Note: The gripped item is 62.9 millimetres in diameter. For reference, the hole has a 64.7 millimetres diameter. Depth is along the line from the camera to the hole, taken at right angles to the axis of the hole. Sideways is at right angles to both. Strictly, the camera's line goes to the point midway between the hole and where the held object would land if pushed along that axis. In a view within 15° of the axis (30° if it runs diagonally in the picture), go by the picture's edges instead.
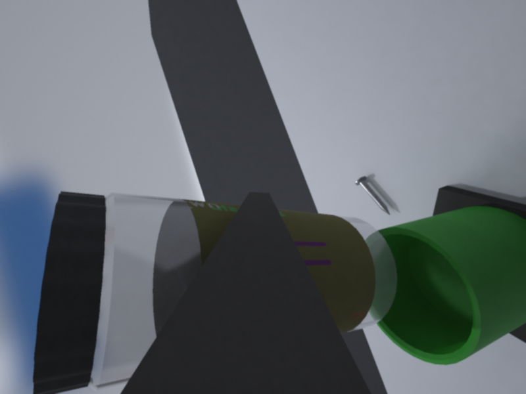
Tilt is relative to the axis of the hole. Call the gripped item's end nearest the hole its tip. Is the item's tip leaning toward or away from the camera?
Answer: It's leaning away from the camera.
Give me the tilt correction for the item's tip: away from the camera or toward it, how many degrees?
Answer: Toward the camera, 15°
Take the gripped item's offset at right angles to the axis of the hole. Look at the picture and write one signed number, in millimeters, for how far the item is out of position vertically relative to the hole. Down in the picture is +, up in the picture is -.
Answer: -21.3 mm
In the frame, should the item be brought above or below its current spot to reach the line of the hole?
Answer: Below
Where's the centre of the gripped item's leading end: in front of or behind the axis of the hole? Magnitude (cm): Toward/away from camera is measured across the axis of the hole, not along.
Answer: Behind, 1.22 cm
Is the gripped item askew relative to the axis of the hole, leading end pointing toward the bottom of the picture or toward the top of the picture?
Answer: Down
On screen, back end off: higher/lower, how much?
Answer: Higher, 8°
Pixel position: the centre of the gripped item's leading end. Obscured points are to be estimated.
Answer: [347, 270]
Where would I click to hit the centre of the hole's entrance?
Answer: [405, 292]
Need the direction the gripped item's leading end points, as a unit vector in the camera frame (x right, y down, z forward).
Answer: [0.84, 0.09, 0.53]
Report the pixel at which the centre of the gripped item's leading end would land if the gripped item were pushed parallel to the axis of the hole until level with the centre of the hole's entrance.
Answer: [372, 262]
